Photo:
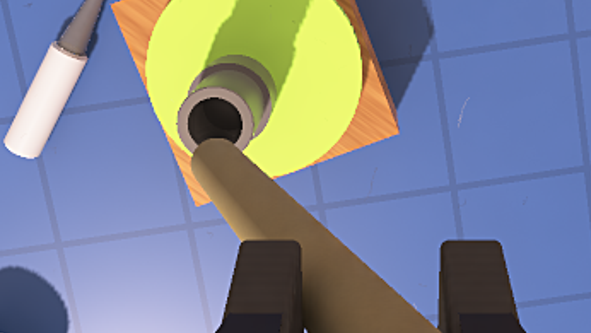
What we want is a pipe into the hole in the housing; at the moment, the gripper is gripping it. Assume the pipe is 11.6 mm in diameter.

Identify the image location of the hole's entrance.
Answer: (215, 124)

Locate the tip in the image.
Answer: (216, 163)

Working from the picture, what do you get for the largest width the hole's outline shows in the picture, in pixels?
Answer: 56 px

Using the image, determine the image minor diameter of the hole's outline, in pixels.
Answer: 53 px

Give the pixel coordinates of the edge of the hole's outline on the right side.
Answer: (242, 124)

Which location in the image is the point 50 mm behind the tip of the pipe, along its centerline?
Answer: (261, 213)

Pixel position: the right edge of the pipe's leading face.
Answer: (241, 161)

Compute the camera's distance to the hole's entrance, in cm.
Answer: 25.6 cm

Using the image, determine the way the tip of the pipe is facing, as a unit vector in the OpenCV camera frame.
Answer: [-0.31, -0.12, 0.94]

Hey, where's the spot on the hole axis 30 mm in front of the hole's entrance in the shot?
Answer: (194, 153)

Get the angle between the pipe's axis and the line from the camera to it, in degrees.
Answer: 14.0°

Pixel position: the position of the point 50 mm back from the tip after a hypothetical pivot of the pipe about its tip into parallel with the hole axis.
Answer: (172, 236)

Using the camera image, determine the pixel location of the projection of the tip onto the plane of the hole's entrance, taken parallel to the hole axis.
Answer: (235, 130)

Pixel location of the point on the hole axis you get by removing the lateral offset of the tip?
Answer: (192, 155)

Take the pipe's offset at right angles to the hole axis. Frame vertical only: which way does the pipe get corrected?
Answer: Toward the top

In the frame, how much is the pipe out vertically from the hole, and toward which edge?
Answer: 1.7 mm, toward the bottom edge

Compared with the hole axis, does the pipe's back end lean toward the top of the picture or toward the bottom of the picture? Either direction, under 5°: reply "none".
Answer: none

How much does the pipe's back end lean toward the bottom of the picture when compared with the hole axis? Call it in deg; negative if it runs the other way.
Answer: -3.9

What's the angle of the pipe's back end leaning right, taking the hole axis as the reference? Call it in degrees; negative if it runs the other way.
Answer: 18.1

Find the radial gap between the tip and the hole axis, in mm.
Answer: 5.5 mm
